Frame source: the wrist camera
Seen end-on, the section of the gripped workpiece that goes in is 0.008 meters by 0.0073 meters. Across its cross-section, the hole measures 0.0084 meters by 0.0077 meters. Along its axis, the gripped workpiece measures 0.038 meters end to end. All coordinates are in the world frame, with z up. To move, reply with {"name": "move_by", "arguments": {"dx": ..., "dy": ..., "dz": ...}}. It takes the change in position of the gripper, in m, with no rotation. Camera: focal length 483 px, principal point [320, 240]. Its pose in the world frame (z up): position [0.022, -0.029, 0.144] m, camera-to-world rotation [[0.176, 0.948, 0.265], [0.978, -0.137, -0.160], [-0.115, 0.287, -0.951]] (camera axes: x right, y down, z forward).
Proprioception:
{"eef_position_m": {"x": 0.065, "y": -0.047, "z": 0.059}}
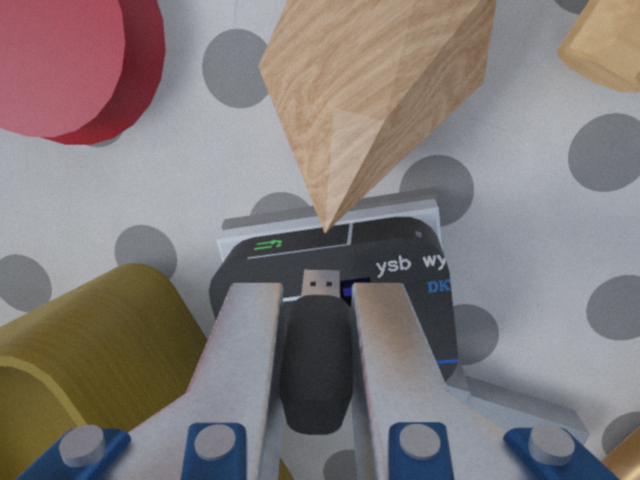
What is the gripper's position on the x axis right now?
0.065
